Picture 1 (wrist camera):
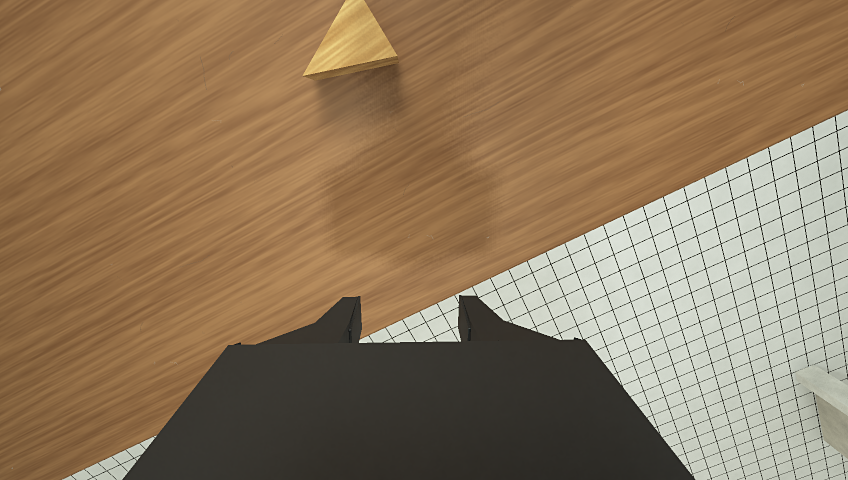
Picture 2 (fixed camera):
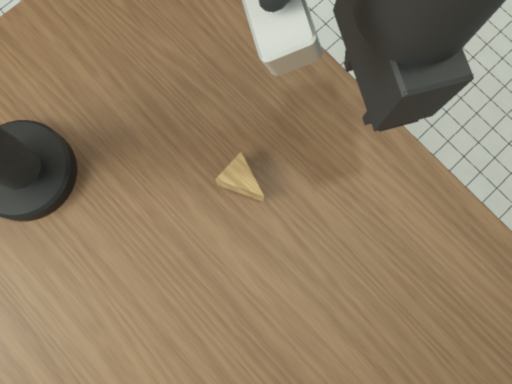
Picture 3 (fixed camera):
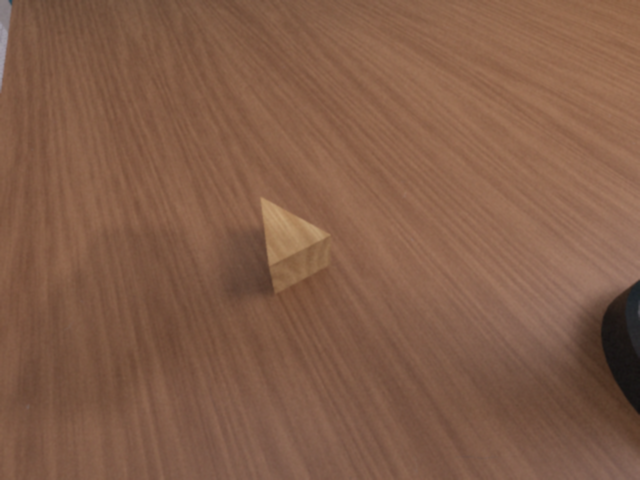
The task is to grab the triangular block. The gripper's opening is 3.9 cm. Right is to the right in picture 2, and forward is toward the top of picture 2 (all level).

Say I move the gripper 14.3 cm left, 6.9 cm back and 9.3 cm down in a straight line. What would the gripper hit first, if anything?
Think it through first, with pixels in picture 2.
Path of the gripper's tip: (363, 92) to (190, 200)
Height above the table: 8.1 cm to -1.1 cm
After 11.4 cm, a finger hits the triangular block at (246, 186).
Answer: The triangular block
